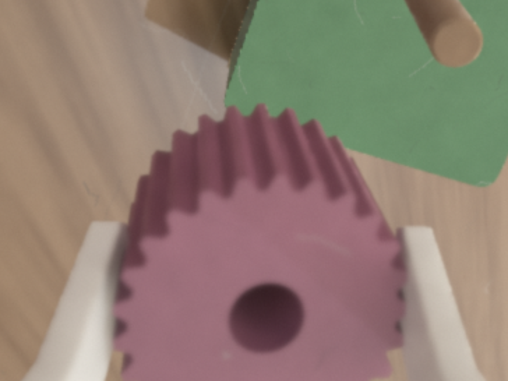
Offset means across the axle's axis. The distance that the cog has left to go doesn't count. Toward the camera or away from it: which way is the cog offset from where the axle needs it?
Away
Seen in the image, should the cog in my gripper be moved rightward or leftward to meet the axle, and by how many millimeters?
Rightward, 27.9 mm
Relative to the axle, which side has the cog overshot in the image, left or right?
Left
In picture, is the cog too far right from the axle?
No
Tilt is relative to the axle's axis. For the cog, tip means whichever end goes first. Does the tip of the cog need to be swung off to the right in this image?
Yes.
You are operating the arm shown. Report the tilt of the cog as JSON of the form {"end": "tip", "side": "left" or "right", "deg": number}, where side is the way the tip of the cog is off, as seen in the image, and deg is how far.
{"end": "tip", "side": "left", "deg": 8.4}
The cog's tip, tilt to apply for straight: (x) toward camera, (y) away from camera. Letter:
x
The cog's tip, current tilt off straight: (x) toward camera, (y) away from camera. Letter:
y
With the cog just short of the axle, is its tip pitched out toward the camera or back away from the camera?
Back away from the camera
